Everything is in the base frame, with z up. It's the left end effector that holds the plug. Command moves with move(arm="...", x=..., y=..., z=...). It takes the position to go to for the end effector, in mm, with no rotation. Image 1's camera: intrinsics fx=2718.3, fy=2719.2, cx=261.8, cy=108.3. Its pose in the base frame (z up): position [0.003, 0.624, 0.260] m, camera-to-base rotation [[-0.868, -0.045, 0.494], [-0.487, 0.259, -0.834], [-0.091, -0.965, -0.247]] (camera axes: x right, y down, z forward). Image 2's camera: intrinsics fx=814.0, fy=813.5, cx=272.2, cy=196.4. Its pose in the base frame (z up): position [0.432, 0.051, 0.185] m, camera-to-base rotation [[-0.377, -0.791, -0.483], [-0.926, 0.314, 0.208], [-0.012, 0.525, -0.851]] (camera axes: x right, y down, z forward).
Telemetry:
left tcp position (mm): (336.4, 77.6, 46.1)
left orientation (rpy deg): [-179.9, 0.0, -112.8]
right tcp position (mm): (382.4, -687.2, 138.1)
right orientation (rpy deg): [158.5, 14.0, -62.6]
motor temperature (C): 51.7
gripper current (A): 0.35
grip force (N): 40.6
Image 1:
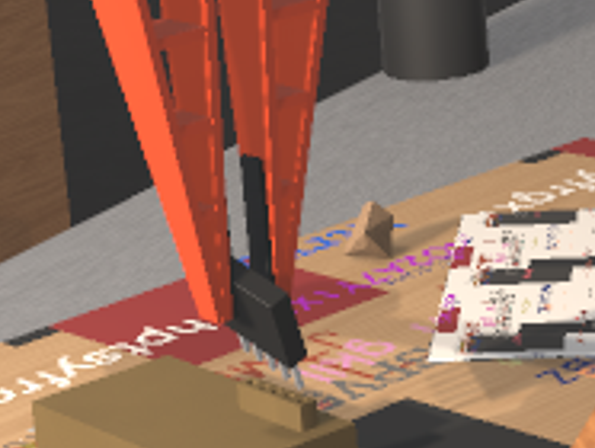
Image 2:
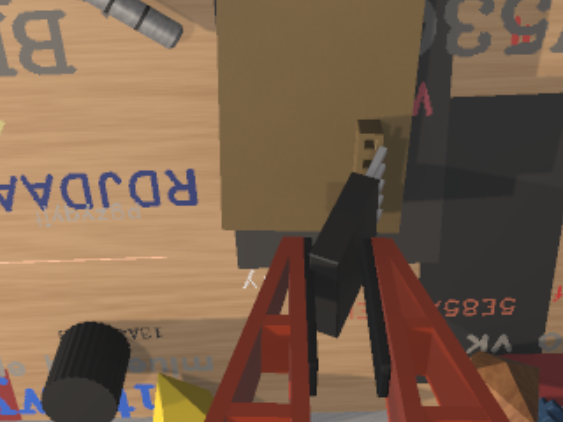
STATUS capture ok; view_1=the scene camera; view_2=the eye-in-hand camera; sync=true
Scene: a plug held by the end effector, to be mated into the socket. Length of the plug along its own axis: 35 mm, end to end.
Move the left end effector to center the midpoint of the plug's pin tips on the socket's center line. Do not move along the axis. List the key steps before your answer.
Now at (336.4, 77.6, 46.1)
Move by (-2.1, 3.6, 0.0)
x: 336.4 - 2.1 = 334.3
y: 77.6 + 3.6 = 81.2
z: 46.1 + 0.0 = 46.1
Answer: move(arm="left", x=334.3, y=81.2, z=46.1)
